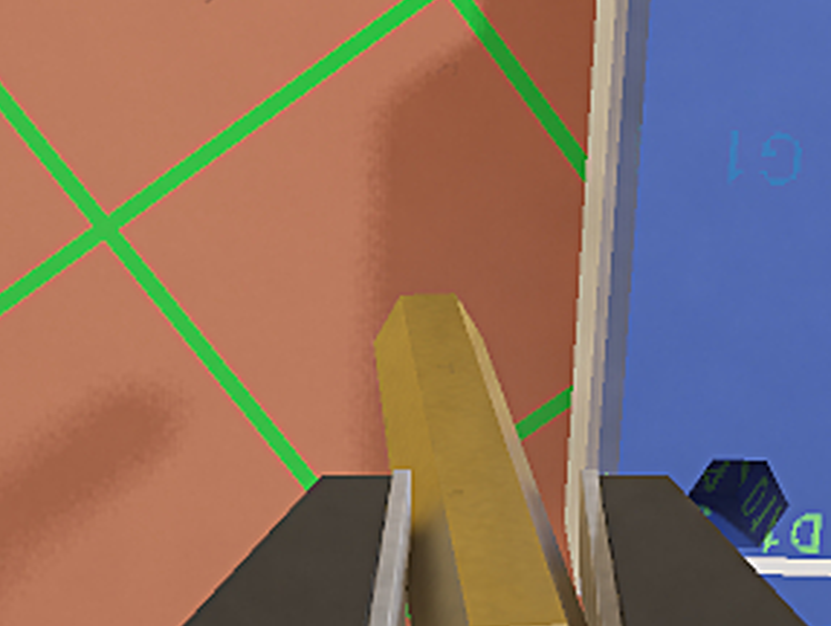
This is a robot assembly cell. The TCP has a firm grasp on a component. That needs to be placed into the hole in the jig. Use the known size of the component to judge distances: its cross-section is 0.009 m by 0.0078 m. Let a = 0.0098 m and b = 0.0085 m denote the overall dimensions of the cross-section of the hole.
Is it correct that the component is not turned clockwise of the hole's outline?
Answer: Yes
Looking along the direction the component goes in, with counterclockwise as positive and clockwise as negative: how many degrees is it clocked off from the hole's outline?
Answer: 3°
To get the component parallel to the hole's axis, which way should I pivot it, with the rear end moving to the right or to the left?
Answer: left
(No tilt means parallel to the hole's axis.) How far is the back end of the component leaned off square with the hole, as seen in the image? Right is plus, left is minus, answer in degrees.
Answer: 6°
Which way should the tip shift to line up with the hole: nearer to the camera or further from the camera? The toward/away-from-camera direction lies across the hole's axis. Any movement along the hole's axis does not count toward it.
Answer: further
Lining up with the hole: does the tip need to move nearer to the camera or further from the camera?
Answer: further
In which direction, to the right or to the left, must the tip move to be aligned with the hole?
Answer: right
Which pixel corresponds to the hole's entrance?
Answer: [736, 503]
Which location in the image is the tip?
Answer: [427, 337]
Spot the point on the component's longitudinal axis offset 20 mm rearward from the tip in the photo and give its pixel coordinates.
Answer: [450, 431]
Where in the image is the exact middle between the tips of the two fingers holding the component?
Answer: [495, 518]
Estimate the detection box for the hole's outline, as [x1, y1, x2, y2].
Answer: [685, 459, 786, 548]
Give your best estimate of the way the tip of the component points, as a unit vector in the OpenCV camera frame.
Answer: [-0.13, -0.13, 0.98]
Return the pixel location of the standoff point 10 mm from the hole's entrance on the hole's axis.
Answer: [760, 559]
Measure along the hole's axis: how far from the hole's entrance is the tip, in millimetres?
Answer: 7 mm
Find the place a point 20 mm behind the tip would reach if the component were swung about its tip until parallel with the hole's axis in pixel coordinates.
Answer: [422, 439]
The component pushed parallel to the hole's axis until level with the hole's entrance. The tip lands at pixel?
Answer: [428, 308]
